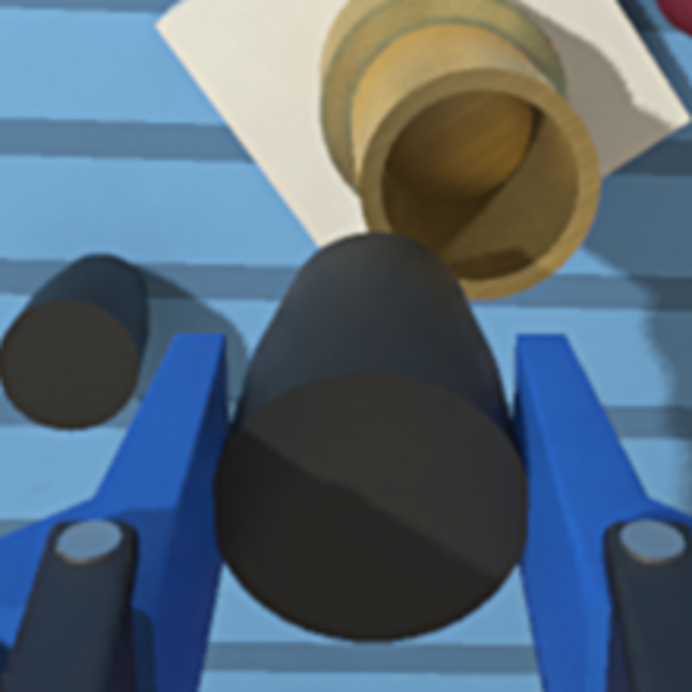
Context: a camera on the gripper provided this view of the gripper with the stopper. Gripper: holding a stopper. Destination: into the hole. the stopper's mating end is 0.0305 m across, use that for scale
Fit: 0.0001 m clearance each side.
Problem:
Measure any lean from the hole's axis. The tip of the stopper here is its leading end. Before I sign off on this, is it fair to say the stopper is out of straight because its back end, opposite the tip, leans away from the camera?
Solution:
Yes
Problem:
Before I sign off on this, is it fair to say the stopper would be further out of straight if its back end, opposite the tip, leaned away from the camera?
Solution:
Yes
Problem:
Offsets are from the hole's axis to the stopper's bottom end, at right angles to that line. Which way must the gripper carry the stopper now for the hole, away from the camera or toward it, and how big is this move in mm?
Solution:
Toward the camera, 5 mm.
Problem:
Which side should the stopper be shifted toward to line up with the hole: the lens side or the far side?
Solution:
the lens side
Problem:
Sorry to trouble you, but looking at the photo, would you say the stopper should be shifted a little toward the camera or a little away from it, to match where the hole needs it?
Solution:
toward
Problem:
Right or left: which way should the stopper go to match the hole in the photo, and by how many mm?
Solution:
Right, 19 mm
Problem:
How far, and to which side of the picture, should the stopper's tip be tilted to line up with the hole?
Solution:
5° to the left
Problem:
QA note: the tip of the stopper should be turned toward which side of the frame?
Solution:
Left
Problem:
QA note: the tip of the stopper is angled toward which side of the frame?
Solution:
Right
